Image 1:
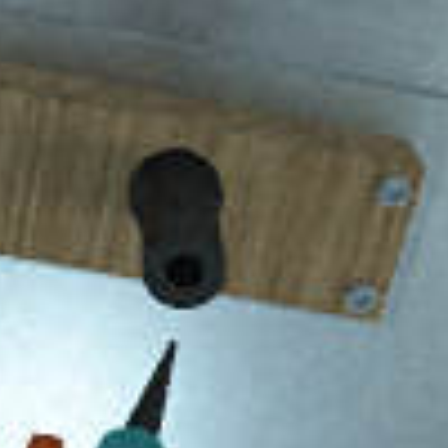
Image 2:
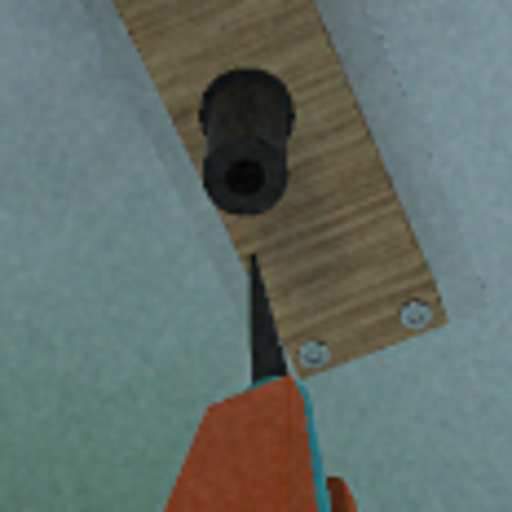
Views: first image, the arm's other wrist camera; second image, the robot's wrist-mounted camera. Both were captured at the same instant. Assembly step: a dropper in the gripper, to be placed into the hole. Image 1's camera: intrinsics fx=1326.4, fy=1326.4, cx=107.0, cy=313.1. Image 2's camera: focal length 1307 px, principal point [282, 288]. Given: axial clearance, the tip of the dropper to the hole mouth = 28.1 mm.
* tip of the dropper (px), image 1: [173, 343]
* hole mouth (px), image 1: [184, 271]
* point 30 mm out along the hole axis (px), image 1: [194, 352]
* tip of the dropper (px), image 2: [252, 256]
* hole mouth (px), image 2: [245, 177]
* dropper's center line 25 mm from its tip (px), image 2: [267, 355]
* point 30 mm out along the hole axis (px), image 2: [243, 244]
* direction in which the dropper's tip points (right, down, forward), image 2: [-0.10, -0.57, 0.82]
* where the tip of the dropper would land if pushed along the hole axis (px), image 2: [253, 193]
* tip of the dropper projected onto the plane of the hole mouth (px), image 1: [166, 269]
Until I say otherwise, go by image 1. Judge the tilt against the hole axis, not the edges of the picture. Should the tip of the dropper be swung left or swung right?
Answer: It should be swung left.
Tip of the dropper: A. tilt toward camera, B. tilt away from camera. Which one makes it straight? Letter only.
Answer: A
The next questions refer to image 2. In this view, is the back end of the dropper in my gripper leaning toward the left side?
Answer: No
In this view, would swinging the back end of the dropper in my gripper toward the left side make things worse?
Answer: No
